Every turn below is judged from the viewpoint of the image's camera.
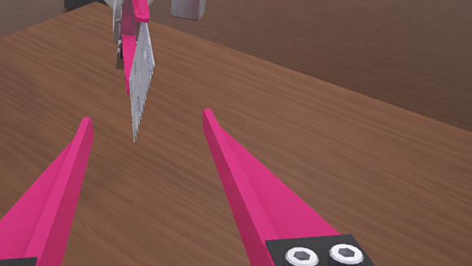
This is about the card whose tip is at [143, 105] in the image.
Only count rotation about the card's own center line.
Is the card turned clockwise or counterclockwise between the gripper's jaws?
Clockwise
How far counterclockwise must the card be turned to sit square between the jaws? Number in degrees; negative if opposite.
+5
